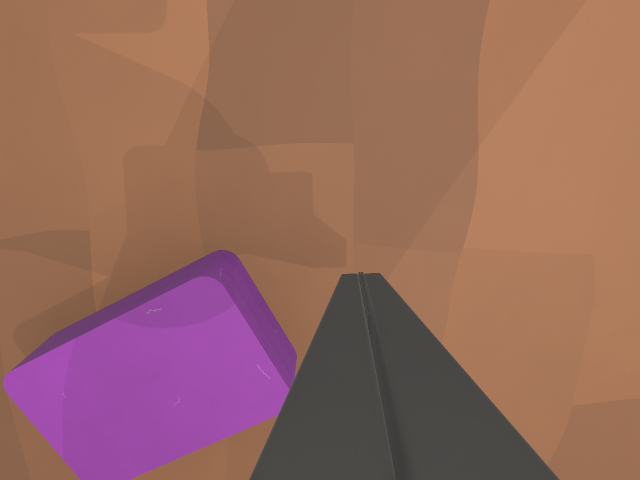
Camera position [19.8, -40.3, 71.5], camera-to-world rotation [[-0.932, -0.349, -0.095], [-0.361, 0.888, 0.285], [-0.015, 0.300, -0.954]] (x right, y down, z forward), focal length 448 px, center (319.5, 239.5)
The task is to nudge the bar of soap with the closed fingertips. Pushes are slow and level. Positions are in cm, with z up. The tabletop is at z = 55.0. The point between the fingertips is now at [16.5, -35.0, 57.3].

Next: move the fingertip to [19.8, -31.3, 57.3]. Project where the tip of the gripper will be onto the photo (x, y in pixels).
[236, 344]

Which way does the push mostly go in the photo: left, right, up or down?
left

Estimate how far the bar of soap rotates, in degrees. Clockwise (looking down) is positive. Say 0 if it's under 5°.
0

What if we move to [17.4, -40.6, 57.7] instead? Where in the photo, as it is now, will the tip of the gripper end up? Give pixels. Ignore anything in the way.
[407, 121]

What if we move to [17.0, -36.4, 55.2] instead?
[359, 228]
